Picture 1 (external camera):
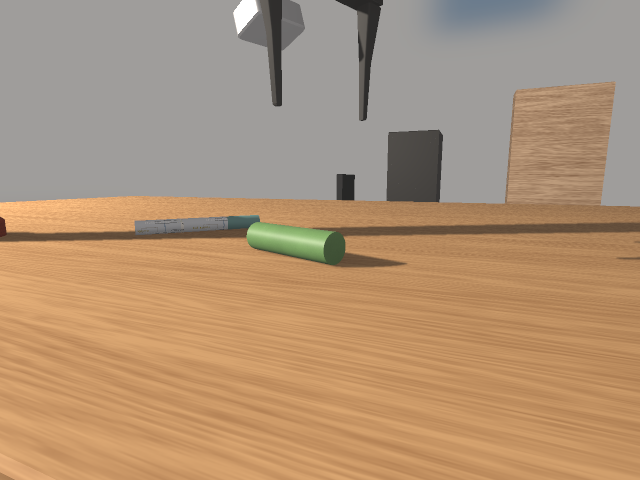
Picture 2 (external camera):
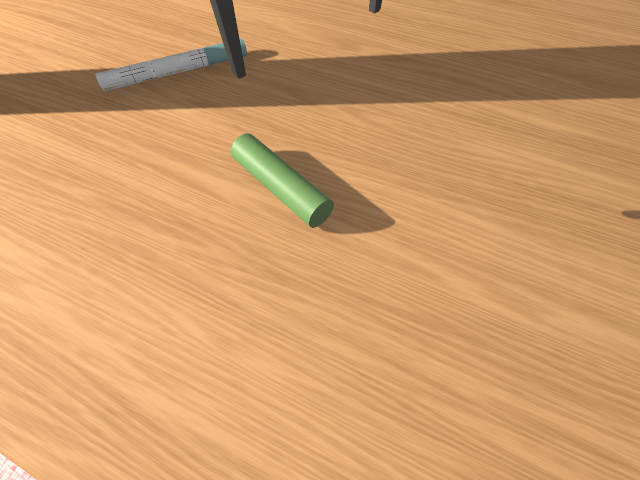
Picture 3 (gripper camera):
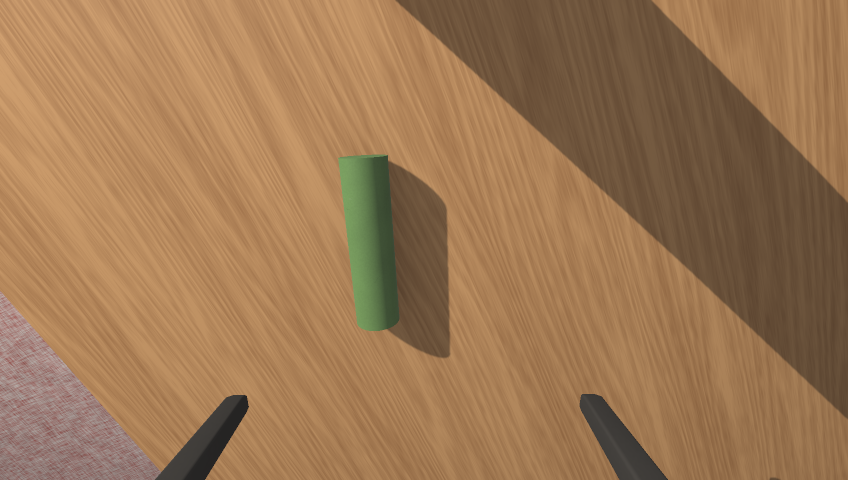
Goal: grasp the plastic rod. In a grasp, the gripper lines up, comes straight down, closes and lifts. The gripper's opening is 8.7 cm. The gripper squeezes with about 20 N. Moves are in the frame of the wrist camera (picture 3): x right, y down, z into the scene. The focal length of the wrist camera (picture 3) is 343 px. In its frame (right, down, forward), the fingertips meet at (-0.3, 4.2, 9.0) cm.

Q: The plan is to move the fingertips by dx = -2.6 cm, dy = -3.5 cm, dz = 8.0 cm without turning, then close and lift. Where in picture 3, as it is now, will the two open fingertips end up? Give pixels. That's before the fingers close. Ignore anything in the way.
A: (277, 255) and (453, 254)

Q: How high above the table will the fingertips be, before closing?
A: 2.4 cm

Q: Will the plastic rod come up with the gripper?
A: No
